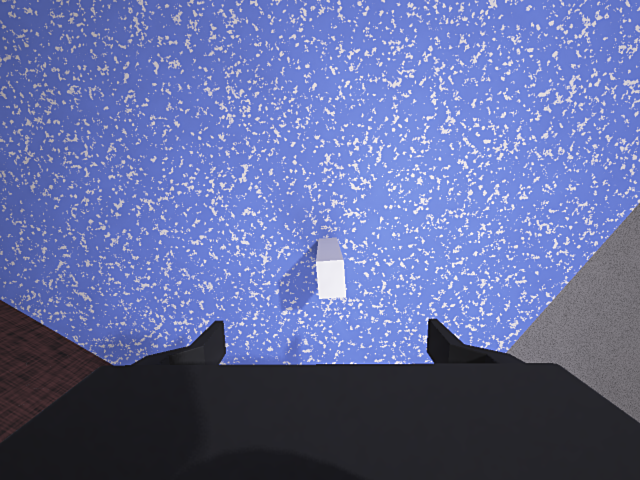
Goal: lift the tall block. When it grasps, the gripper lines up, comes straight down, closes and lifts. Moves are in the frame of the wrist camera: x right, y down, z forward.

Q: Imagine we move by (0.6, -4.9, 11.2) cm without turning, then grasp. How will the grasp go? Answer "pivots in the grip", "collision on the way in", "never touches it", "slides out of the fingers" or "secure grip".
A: never touches it
